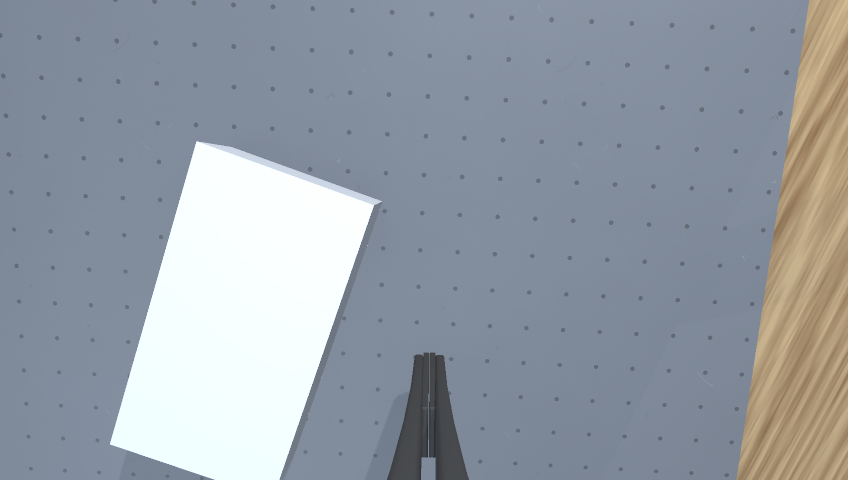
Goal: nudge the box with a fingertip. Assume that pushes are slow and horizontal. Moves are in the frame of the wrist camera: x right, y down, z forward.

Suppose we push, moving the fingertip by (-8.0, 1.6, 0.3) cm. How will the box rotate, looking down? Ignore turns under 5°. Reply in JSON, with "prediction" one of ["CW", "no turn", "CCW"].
{"prediction": "CW"}
